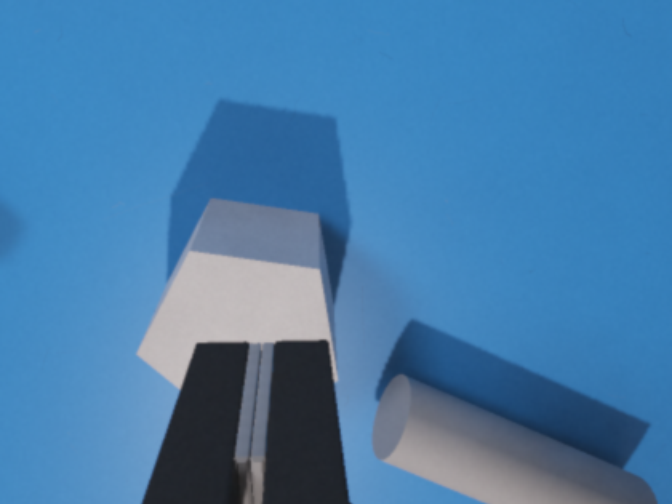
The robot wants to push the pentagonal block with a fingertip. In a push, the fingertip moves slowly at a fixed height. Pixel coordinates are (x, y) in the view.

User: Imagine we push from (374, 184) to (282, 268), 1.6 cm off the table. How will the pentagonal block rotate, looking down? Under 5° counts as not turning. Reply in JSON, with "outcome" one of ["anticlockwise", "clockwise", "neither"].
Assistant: {"outcome": "neither"}
